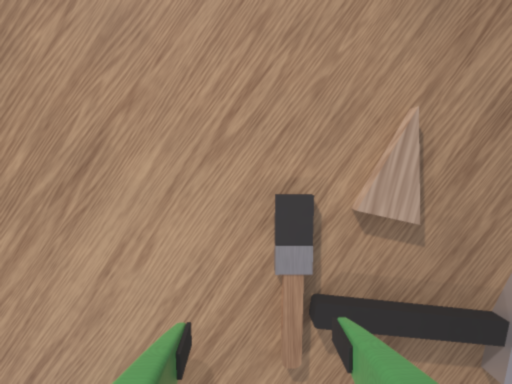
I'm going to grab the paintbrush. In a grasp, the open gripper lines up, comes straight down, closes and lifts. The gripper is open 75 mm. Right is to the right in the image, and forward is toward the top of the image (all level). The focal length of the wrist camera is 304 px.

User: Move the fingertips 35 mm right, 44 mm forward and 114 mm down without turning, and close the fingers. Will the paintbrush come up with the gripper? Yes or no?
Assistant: Yes

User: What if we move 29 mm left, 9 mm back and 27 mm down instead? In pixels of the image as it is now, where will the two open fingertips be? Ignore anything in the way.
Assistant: (152, 324) and (273, 320)

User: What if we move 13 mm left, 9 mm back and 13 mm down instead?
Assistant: (174, 335) and (303, 331)

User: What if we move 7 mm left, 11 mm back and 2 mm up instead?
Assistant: (177, 355) and (318, 350)
